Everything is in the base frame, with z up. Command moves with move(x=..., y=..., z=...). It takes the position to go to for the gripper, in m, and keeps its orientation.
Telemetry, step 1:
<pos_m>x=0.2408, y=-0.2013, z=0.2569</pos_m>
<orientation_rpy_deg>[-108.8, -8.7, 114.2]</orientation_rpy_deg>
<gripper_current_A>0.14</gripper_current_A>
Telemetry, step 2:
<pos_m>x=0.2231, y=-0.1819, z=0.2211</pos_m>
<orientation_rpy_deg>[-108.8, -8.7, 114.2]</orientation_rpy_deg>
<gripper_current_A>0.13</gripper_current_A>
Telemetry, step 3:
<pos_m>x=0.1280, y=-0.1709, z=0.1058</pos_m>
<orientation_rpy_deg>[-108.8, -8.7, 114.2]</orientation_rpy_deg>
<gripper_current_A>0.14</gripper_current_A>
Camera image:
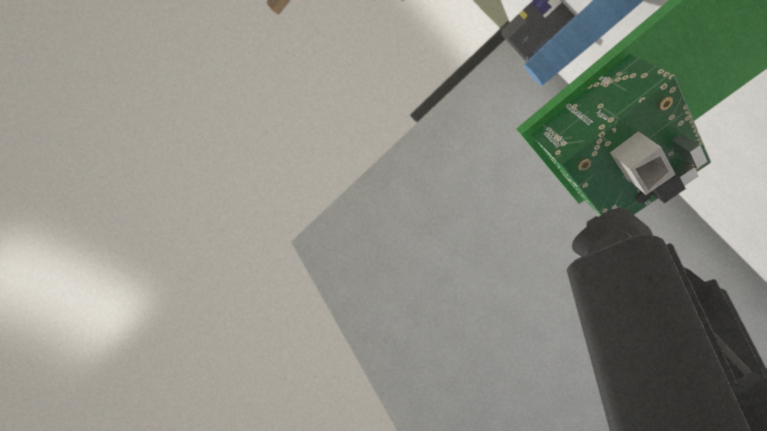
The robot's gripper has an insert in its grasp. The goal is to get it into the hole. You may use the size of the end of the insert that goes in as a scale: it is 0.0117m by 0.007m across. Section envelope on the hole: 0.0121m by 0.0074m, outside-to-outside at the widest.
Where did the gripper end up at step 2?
x=0.2231, y=-0.1819, z=0.2211

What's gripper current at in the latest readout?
0.14 A

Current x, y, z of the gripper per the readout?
x=0.1280, y=-0.1709, z=0.1058
